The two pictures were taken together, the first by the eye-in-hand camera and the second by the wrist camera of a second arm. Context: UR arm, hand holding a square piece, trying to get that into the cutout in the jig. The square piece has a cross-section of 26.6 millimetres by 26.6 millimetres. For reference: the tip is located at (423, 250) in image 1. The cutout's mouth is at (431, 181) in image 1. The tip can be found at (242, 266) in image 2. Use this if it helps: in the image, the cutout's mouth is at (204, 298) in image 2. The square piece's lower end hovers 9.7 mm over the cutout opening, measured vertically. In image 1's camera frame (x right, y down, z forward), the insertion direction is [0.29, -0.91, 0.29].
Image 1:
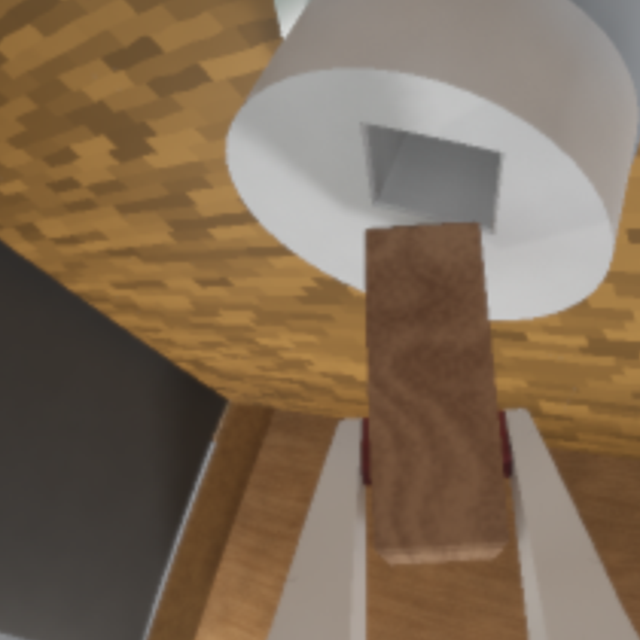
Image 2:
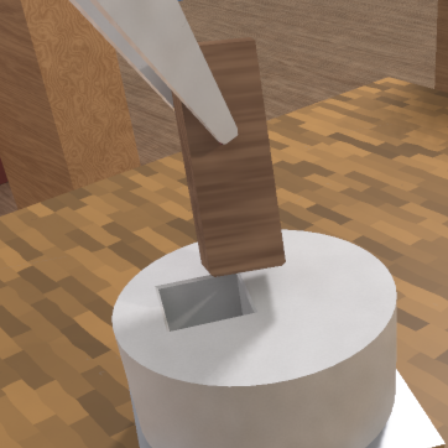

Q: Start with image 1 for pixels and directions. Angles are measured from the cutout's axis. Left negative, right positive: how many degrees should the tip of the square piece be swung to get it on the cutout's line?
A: 20°

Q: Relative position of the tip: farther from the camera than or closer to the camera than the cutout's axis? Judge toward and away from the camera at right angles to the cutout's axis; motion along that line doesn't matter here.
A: Farther

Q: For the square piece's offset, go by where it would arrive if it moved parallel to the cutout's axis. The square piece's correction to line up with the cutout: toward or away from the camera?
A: Toward
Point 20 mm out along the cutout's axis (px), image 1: (405, 249)
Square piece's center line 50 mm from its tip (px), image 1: (435, 448)
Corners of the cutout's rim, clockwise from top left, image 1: (364, 126), (499, 154), (490, 232), (375, 204)
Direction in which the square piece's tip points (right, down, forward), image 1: [-0.06, -0.96, 0.27]
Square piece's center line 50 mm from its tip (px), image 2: (220, 122)
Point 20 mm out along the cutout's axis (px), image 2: (195, 250)
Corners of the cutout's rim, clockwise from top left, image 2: (157, 287), (236, 270), (254, 311), (169, 330)
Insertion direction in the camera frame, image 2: [0.05, 0.78, 0.62]
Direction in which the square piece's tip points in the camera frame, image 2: [0.12, 0.94, 0.31]
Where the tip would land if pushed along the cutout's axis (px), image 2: (246, 289)
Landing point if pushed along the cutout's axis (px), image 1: (434, 219)
